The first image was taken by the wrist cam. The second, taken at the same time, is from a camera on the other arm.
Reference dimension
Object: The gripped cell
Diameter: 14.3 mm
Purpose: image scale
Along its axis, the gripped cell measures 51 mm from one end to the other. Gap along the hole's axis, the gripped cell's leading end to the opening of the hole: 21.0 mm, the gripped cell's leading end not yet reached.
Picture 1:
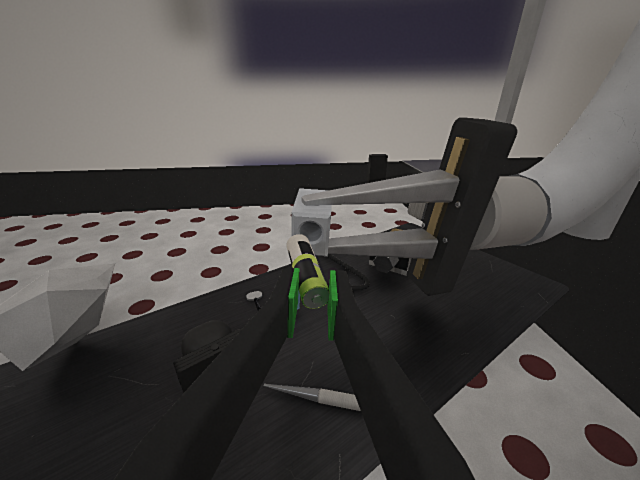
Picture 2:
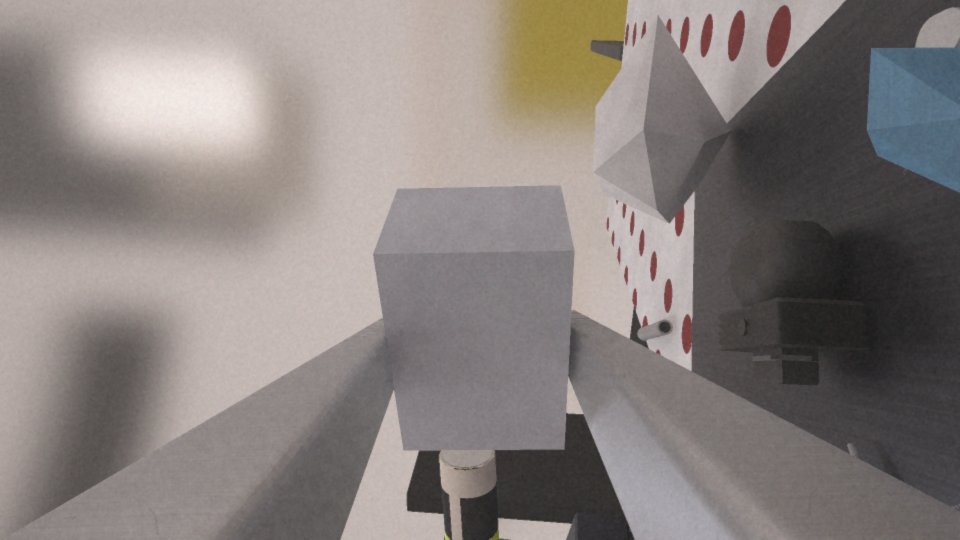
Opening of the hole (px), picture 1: [310, 232]
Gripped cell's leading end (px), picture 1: [297, 244]
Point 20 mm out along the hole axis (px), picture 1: [308, 247]
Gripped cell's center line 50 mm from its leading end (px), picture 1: [316, 298]
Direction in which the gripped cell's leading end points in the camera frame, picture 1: [-0.24, -0.51, 0.82]
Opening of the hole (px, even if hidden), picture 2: [473, 411]
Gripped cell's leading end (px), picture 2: [467, 452]
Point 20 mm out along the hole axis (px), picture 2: [476, 470]
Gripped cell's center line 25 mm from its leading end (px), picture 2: [472, 535]
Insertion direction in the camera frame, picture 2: [-0.03, -0.85, -0.52]
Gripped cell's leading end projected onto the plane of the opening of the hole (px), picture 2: [462, 391]
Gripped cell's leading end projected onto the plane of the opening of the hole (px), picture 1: [301, 228]
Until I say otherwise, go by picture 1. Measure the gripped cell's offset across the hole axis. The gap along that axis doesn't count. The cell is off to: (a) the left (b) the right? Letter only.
a
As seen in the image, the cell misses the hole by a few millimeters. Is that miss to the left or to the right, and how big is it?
To the left, 6.7 mm
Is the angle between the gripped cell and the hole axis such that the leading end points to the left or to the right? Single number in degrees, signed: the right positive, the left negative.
-17
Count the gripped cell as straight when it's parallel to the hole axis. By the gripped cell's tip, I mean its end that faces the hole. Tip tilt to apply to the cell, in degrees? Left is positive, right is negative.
-17°
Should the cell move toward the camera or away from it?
away
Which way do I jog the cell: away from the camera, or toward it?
away
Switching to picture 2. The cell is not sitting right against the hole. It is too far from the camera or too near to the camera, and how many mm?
Too far from the camera, by 6.6 mm.
